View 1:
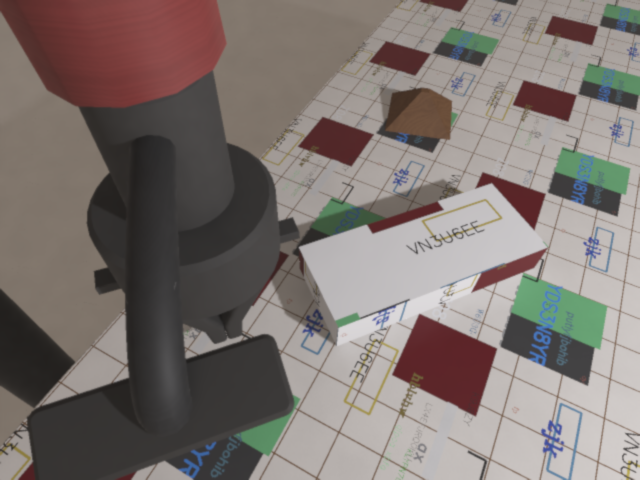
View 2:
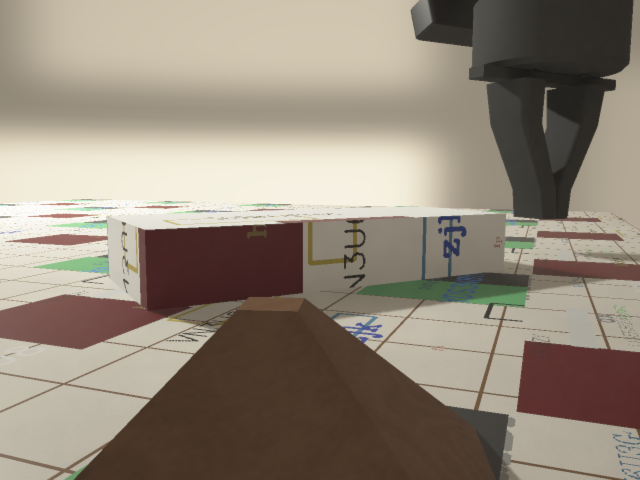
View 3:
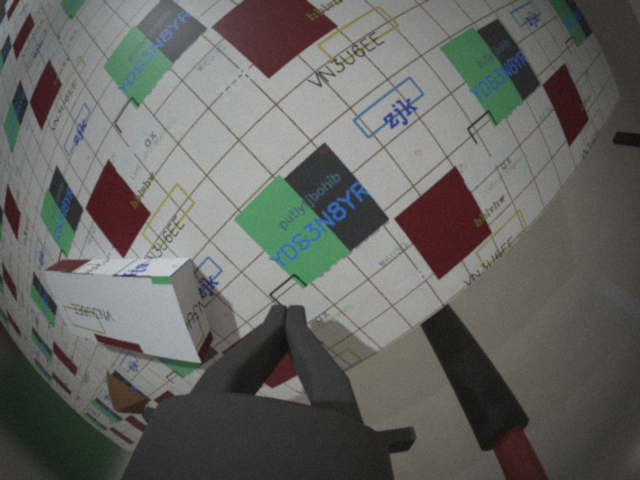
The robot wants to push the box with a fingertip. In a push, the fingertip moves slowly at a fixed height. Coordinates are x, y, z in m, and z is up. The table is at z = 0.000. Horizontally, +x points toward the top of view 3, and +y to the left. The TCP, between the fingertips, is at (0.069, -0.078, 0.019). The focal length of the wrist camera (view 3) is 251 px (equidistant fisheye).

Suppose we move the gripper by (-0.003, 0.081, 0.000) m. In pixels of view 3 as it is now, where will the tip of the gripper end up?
(166, 316)

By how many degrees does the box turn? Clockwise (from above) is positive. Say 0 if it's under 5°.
0

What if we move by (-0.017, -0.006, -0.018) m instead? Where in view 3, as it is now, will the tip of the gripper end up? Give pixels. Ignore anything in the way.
(303, 326)
